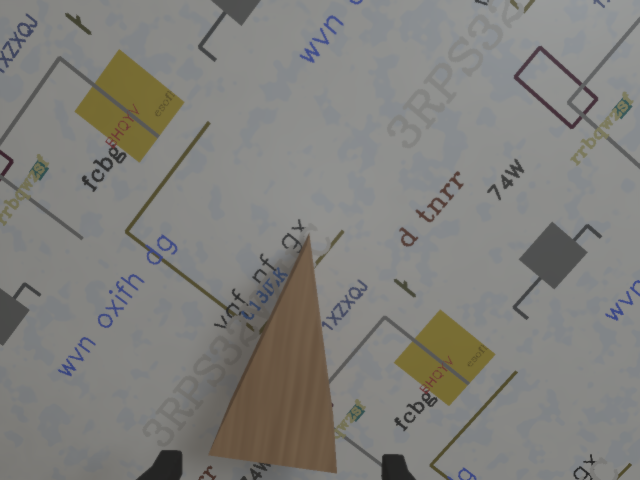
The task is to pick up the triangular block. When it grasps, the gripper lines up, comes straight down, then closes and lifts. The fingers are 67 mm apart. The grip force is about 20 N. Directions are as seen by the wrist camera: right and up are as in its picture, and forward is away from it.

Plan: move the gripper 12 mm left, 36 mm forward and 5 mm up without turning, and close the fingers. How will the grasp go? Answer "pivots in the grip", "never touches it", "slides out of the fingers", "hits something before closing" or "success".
success

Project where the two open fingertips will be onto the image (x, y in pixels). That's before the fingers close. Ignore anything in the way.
(182, 404) and (341, 407)

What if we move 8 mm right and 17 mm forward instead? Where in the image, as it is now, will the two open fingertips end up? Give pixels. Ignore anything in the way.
(219, 437) and (396, 441)

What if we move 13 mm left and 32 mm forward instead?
(176, 421) and (338, 424)

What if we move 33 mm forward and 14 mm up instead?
(209, 387) and (369, 390)
